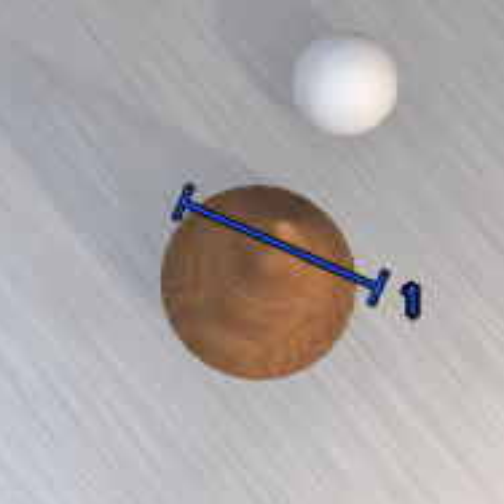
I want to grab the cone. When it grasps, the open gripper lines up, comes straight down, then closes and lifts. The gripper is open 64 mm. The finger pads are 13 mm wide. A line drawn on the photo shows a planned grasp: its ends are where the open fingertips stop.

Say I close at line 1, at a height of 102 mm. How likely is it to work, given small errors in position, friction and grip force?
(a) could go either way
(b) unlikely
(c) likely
c
